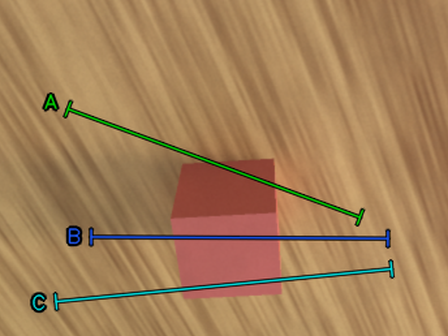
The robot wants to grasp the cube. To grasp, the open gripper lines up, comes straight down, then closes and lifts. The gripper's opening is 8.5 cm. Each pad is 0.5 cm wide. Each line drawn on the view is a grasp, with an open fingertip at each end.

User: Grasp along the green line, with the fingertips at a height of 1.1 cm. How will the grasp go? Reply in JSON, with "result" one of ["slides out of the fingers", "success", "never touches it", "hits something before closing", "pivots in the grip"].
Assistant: {"result": "slides out of the fingers"}
